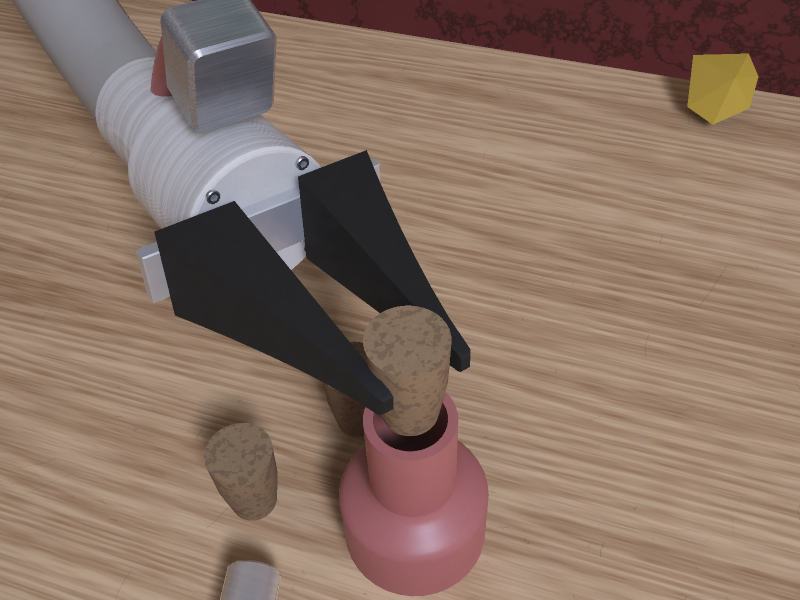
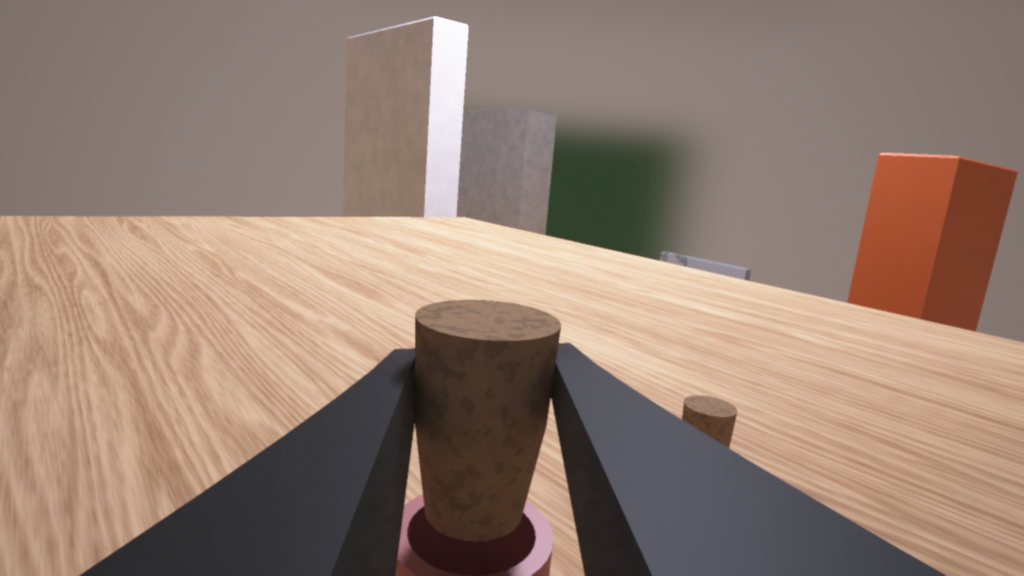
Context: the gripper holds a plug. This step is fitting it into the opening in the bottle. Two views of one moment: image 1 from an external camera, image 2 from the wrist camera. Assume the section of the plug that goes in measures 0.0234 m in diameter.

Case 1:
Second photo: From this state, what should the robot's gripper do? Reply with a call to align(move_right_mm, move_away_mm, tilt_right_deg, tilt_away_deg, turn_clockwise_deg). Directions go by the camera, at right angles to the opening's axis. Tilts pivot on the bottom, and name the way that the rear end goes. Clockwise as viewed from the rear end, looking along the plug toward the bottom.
align(0.0, -0.1, 0, 0, 0)
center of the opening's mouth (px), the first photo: (410, 418)
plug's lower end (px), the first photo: (410, 411)
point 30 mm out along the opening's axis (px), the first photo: (408, 362)
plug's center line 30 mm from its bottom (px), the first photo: (407, 353)
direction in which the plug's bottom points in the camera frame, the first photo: [0.03, 0.65, 0.76]
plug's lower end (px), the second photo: (473, 509)
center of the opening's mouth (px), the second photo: (472, 530)
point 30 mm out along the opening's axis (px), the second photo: (483, 378)
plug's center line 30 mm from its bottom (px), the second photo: (485, 355)
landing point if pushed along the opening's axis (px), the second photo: (472, 530)
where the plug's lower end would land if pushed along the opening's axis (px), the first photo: (410, 418)
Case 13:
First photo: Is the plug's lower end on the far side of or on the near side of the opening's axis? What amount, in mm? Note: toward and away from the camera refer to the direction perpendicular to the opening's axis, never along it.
near side, 0.1 mm
